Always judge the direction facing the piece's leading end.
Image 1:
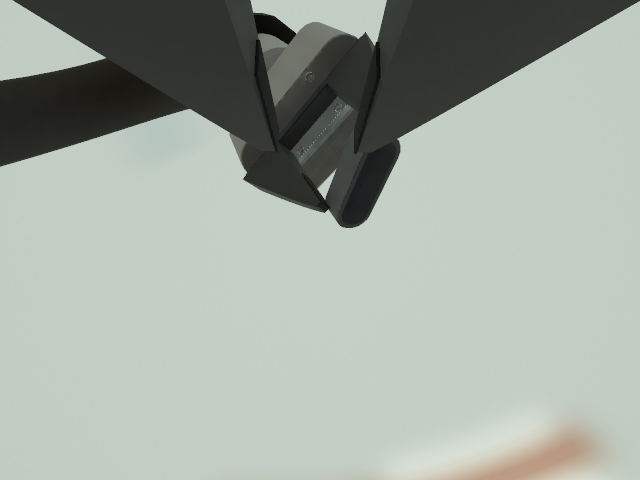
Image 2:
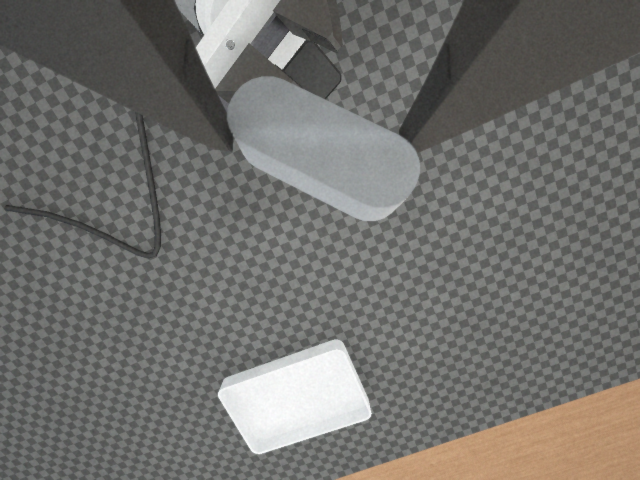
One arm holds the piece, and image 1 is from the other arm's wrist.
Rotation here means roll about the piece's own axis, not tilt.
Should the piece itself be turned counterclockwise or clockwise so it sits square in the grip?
Clockwise

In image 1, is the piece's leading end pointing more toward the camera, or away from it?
Toward
